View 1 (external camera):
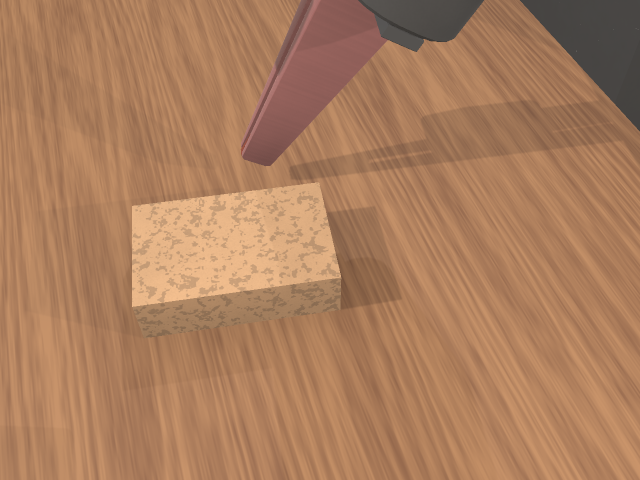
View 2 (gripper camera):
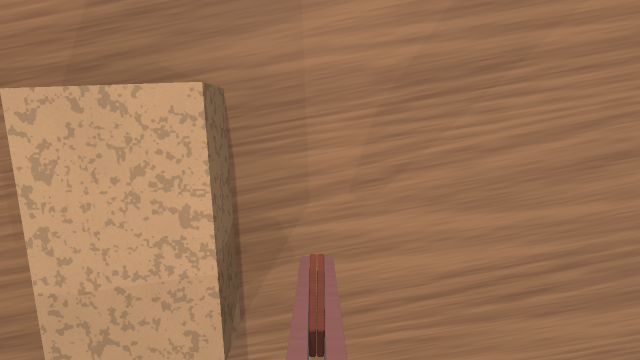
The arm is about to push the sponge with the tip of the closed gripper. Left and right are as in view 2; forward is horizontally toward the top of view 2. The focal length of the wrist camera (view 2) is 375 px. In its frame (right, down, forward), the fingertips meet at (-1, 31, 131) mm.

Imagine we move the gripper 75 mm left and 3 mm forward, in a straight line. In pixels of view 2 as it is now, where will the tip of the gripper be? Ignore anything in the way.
(100, 260)

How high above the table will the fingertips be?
18 mm

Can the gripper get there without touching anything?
No

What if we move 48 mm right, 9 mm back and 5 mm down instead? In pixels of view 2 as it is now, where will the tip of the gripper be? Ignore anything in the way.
(448, 286)

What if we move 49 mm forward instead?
(316, 124)
